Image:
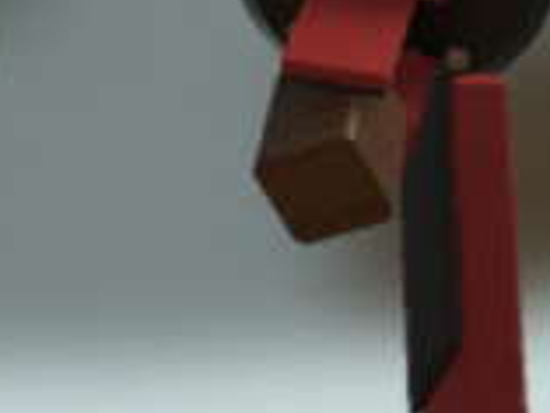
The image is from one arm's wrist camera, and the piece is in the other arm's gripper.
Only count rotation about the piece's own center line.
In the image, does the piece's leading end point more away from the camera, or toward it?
toward

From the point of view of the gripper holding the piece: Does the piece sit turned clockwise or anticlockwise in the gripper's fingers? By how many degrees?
clockwise, 30°

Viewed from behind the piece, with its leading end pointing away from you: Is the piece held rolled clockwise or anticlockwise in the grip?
clockwise
